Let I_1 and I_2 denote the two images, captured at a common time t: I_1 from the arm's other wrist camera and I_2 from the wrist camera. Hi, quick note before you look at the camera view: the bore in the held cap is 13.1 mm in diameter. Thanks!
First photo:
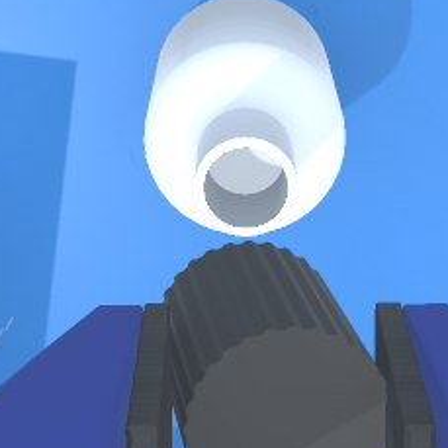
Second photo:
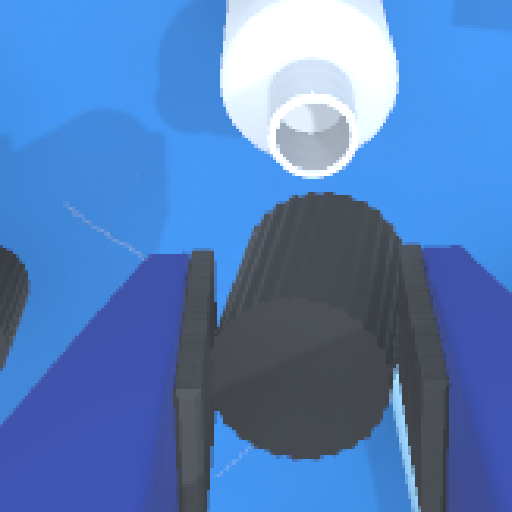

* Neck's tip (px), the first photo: (245, 187)
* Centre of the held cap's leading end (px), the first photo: (245, 327)
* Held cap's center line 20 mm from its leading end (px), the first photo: (284, 416)
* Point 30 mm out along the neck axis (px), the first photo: (248, 276)
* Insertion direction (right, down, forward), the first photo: [0.02, -0.25, 0.97]
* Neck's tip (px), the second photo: (313, 136)
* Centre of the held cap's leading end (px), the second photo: (326, 264)
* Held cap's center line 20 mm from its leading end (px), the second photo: (301, 368)
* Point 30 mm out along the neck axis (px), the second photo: (320, 238)
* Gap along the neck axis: 39.3 mm
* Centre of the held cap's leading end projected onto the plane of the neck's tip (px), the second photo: (316, 125)
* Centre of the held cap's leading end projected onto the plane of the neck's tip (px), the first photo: (243, 201)
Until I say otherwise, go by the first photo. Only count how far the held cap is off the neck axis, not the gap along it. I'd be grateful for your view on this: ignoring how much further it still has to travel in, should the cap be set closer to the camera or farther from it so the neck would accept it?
closer
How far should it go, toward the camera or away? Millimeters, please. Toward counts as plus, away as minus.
+1.7 mm
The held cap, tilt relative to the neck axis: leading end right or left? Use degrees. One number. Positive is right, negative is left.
-9
